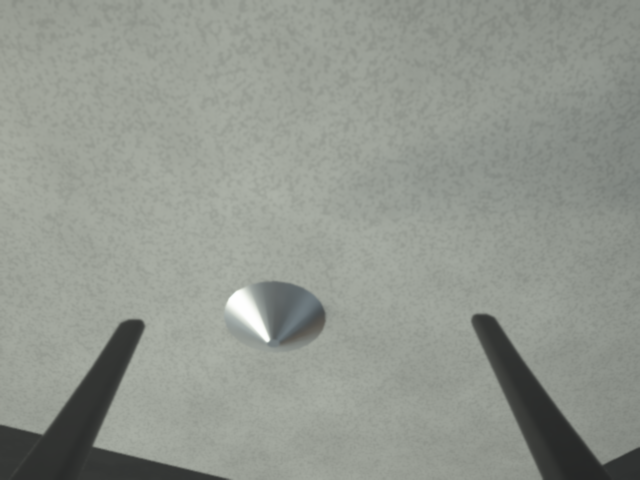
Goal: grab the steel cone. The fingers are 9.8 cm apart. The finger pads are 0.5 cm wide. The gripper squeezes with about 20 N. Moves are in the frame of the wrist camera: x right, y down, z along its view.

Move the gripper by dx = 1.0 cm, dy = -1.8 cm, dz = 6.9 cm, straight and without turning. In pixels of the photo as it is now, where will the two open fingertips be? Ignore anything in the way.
(230, 254) and (435, 252)

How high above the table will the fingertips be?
-1.3 cm

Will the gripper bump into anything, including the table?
Yes

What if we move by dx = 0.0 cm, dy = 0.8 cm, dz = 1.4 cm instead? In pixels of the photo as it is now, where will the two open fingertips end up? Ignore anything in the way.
(164, 337) and (454, 332)

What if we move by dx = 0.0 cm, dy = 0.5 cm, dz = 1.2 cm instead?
(160, 331) and (457, 327)

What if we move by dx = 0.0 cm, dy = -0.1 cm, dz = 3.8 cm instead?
(188, 299) and (434, 296)

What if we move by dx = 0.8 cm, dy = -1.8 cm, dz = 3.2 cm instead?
(203, 259) and (459, 256)

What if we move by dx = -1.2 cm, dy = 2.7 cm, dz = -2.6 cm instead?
(39, 468) and (465, 457)

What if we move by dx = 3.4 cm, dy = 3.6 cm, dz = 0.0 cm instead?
(258, 444) and (582, 436)

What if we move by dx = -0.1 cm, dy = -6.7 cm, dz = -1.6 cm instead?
(112, 73) and (493, 74)

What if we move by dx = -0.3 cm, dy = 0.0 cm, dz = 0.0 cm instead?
(134, 323) and (461, 318)
